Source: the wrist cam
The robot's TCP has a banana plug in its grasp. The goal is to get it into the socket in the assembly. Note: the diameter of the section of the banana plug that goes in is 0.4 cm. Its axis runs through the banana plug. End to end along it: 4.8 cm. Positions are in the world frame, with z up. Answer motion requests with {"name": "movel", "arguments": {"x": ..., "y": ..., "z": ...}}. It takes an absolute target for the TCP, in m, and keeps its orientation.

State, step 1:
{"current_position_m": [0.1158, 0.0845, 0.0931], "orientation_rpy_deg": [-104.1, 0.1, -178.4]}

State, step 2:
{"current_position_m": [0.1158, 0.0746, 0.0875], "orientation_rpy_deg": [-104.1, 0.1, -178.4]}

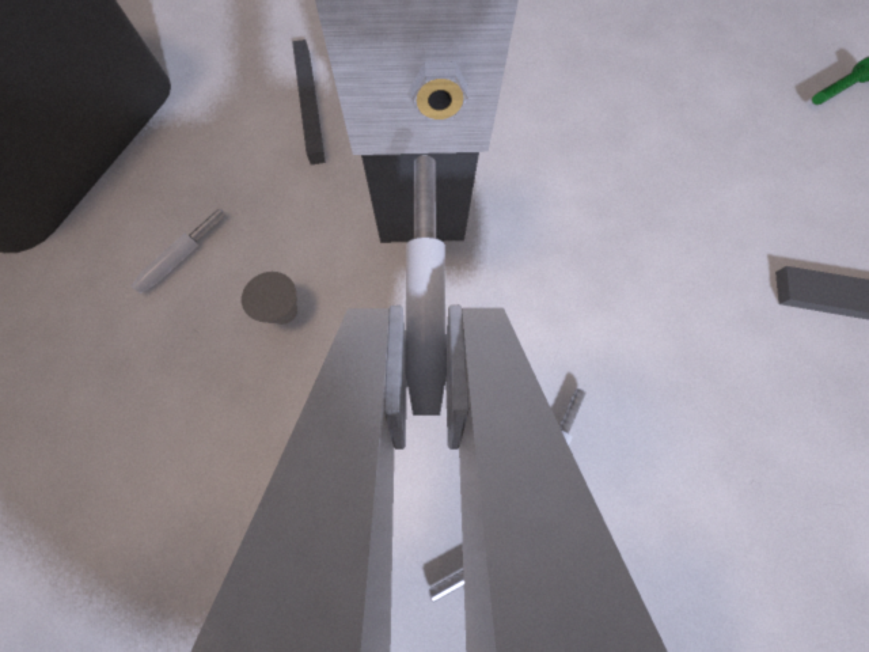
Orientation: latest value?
[-104.1, 0.1, -178.4]
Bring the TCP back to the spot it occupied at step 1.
{"name": "movel", "arguments": {"x": 0.1158, "y": 0.0845, "z": 0.0931}}
